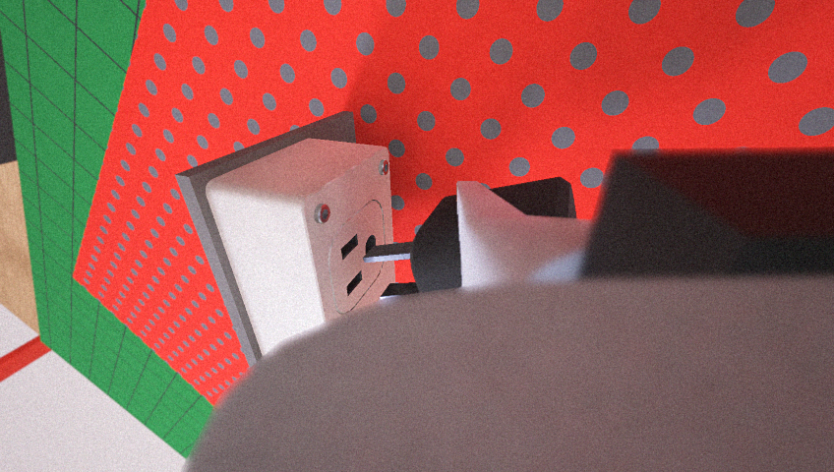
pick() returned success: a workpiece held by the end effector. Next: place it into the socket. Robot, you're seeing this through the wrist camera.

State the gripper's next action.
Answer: Tilt the workpiece's tail end 15° toward the bottom of the picture and 12° further from the camera, pivoting on its tip. Move the workpiece 1 mm toward the top of the picture. Then slide it straight in.
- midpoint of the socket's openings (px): [361, 255]
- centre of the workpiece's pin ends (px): [384, 263]
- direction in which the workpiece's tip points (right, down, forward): [-0.88, 0.11, 0.47]
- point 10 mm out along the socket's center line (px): [391, 262]
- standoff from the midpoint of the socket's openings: 8 mm
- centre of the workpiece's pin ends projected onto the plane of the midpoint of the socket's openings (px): [360, 257]
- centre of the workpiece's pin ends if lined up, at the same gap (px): [385, 261]
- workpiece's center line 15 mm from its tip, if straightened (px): [434, 274]
